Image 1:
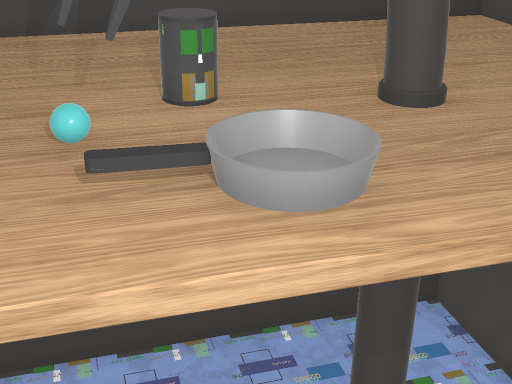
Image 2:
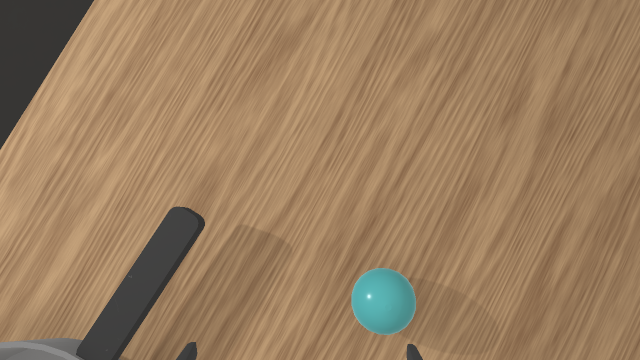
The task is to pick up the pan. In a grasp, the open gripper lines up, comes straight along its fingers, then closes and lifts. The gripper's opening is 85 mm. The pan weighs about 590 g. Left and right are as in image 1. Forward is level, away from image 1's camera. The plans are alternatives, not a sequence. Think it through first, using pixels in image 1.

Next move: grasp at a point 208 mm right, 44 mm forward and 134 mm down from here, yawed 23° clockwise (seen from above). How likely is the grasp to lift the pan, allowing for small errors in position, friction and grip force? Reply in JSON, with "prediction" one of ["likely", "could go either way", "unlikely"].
Open fingertips: (275, 134) and (307, 161)
Their height above the table: -7 mm
Way in: a finger hits the pan at (332, 114).
Answer: {"prediction": "unlikely"}

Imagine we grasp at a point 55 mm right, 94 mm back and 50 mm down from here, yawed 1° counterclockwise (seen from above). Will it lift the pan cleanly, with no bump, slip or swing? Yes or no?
Open fingertips: (99, 102) and (156, 125)
Their height above the table: 77 mm
Way in: clear.
Between the pads: nothing. They close 41 mm short of it.
Answer: No

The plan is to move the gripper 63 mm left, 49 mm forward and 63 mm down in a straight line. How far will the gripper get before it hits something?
Path of the gripper's tip: (83, 32) to (41, 81)
Height above the table: 127 mm to 64 mm
Nothing is in the way.
Answer: All the way
